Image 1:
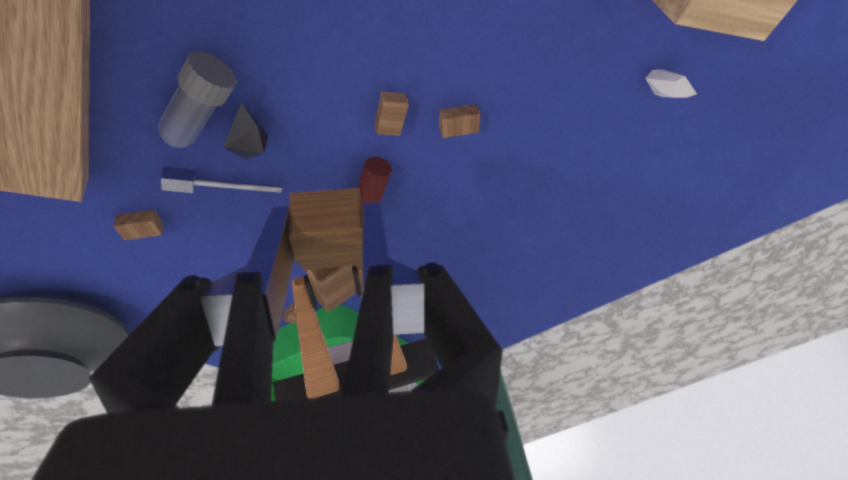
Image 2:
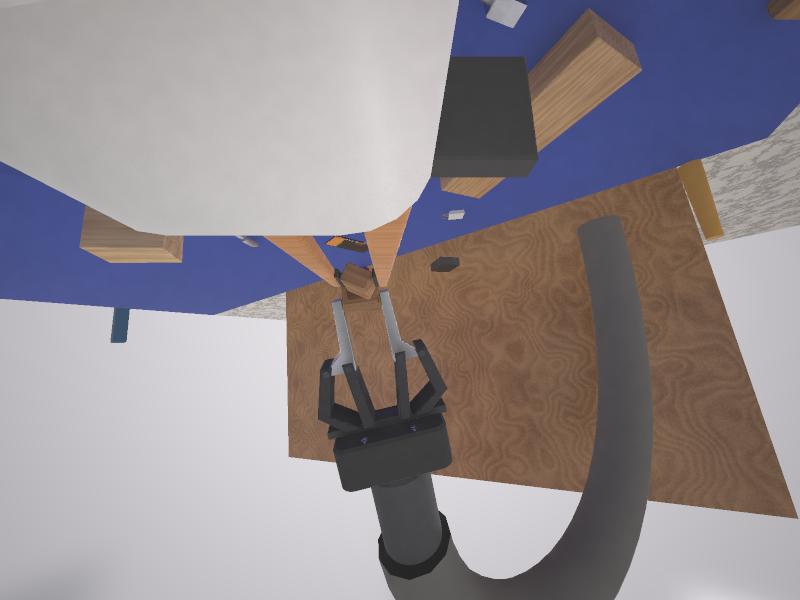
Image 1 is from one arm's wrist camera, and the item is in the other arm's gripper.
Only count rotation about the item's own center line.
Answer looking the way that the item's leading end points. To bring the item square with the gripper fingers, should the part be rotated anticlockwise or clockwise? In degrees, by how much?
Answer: 24.4° anticlockwise
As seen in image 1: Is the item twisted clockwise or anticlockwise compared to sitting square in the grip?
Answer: Anticlockwise
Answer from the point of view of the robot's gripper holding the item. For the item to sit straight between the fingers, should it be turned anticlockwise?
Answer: Yes
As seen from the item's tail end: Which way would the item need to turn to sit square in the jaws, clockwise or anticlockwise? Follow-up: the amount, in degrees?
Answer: 24.4° anticlockwise
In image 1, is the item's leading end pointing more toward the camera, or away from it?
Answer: Toward
